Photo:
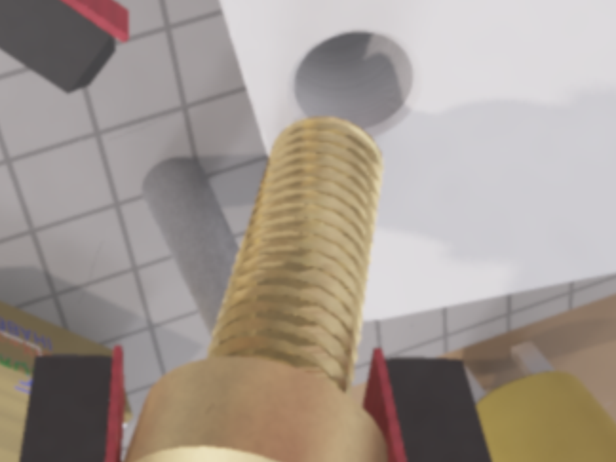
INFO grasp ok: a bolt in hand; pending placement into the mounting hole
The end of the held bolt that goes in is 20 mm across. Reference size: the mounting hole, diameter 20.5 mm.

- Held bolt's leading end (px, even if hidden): [326, 160]
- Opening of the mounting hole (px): [354, 87]
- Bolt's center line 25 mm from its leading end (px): [304, 258]
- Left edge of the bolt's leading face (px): [276, 163]
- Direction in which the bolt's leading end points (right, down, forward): [0.26, -0.56, 0.79]
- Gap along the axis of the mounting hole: 5.5 mm
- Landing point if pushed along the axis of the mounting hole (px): [323, 141]

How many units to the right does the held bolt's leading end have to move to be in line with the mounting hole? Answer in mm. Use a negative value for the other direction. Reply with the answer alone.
7.3

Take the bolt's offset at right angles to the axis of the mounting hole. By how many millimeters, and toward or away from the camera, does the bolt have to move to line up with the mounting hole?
9.8 mm toward the camera.

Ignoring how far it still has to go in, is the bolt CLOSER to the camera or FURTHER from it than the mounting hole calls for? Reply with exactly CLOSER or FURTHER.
FURTHER

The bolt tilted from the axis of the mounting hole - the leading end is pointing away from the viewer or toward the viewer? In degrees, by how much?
Away, 4°

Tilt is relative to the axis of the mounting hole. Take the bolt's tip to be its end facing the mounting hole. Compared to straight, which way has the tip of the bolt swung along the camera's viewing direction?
Away from the camera
